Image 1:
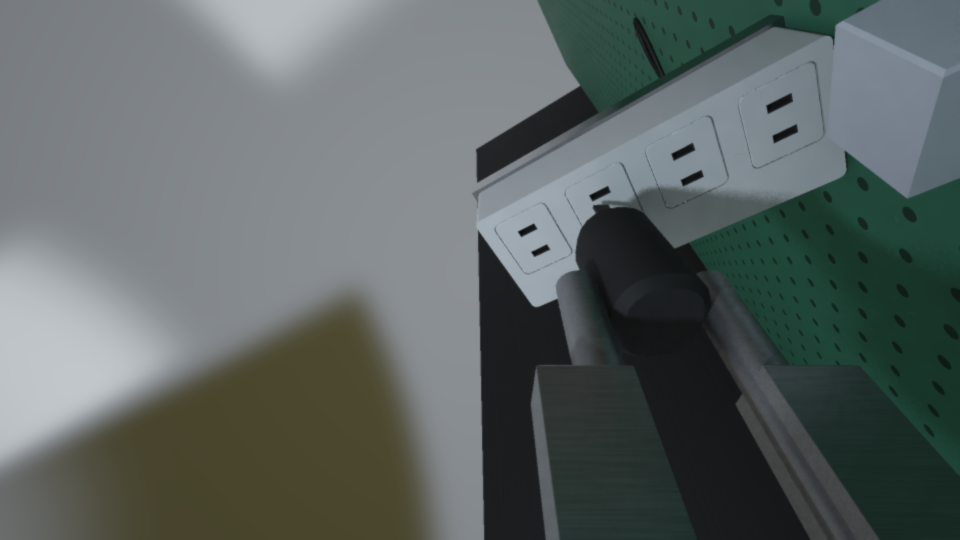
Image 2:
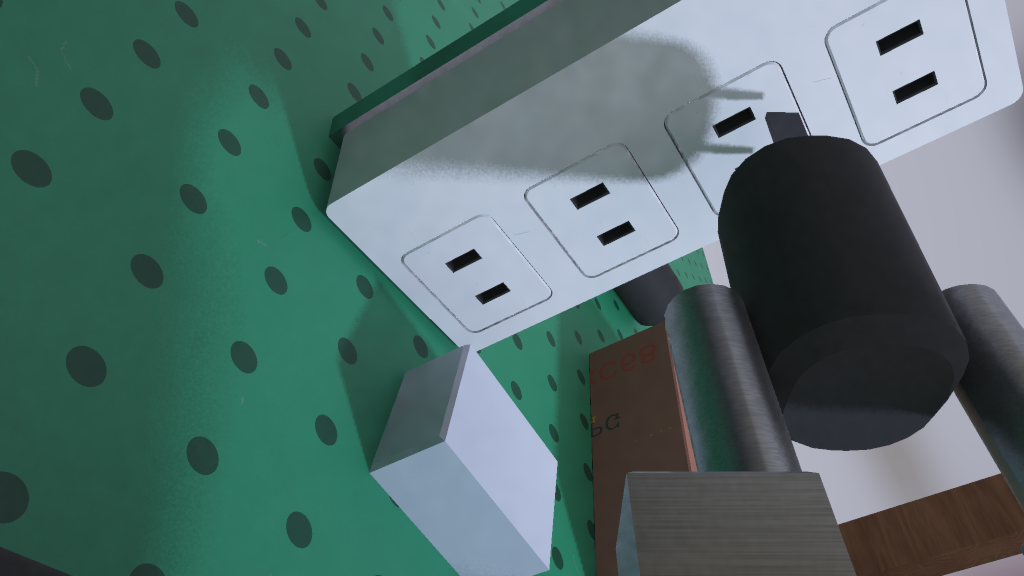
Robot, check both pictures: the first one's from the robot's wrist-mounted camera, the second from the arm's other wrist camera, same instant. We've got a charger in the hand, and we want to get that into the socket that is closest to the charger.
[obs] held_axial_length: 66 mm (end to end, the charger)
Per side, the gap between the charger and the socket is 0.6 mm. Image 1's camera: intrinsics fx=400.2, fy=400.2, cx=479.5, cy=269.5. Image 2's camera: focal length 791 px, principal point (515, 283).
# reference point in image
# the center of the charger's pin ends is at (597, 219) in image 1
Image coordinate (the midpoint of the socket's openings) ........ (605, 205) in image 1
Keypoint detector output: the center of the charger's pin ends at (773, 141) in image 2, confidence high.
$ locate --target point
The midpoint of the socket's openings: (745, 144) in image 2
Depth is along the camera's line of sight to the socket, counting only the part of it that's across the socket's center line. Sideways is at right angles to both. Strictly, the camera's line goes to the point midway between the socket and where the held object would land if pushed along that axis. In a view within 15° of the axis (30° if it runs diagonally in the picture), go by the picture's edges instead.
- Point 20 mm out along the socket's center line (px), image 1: (617, 229)
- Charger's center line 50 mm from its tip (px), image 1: (641, 290)
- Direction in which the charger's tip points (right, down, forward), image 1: [-0.03, -0.55, 0.83]
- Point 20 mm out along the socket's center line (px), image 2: (770, 200)
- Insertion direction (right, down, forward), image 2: [-0.03, -0.67, 0.74]
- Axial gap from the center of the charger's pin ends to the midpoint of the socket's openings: 5 mm
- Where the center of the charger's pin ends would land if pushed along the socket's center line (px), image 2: (767, 127)
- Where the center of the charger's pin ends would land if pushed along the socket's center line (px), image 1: (595, 213)
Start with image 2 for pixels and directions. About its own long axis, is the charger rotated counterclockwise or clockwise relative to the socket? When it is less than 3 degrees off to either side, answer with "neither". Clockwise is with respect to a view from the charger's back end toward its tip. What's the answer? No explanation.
Clockwise
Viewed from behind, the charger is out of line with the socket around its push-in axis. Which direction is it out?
Clockwise
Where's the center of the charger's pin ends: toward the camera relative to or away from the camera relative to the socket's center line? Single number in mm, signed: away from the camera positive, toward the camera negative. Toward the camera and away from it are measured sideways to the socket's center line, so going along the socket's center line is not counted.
-1
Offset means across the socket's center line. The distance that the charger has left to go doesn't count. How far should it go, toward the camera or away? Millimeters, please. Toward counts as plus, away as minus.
-1 mm
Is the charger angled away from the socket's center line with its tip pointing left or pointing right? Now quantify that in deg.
Right, 4 degrees
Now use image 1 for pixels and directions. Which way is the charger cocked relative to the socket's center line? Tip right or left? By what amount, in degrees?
Left, 4 degrees
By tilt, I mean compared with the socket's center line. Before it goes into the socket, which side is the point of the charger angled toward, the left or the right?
It's angled toward the left.
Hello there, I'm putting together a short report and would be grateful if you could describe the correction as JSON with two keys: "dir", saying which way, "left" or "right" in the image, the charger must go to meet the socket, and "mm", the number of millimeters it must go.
{"dir": "right", "mm": 5}
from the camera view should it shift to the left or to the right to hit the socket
to the right
